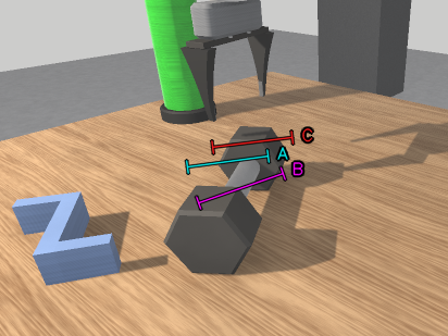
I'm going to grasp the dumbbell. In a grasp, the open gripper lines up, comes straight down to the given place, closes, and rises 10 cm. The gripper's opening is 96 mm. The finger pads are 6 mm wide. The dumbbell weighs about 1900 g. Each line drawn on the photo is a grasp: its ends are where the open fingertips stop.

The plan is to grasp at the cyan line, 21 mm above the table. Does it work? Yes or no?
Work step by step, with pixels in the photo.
Open fingertips: (187, 167) and (268, 156)
Way in: clear.
The fingers overlap it by 43 mm from their tips.
They meet a corner or a slope.
That's too steep for friction to hold.
Answer: No
